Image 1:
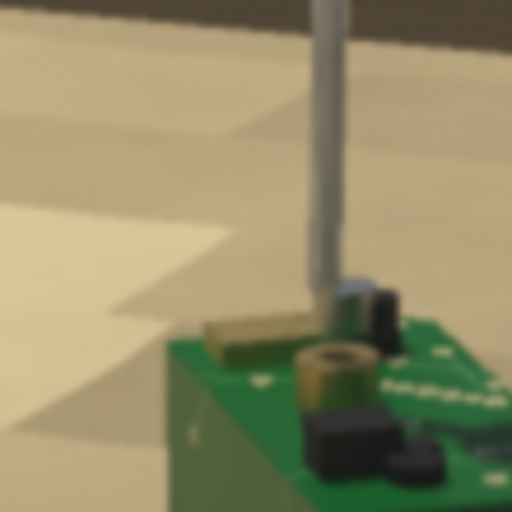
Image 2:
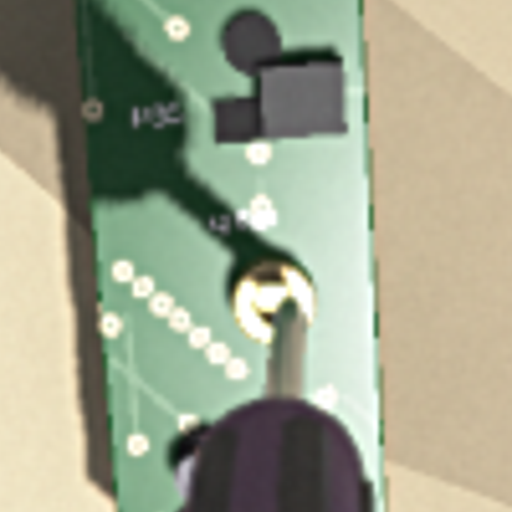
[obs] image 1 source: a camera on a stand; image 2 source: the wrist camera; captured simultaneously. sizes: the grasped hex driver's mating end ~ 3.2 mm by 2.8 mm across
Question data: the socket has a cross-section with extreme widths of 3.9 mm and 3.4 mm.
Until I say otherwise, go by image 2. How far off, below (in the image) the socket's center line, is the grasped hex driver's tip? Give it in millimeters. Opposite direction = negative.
-0.6
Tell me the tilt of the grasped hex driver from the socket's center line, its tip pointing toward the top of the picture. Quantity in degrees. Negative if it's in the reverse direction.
1
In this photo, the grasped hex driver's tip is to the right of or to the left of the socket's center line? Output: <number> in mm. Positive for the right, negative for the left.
1.2
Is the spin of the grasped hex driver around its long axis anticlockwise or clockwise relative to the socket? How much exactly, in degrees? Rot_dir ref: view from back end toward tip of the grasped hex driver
Unclear from this view: probably between 9° clockwise and 25° anticlockwise. I'd look again from closer, or from another side.
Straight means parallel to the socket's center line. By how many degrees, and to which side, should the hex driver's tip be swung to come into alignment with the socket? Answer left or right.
2 degrees, left
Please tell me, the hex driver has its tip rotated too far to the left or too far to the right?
Too far to the right.
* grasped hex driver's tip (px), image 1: (324, 289)
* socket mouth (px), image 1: (337, 354)
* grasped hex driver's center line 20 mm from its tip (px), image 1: (328, 68)
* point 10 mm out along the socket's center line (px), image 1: (335, 245)
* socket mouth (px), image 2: (274, 305)
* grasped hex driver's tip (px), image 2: (289, 311)
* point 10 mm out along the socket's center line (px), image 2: (276, 327)
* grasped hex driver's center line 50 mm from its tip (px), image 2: (279, 462)
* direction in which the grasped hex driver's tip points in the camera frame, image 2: [0.05, -0.39, 0.92]
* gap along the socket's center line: 6.2 mm
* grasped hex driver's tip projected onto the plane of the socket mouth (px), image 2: (288, 298)
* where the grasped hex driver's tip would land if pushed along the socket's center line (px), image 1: (325, 357)
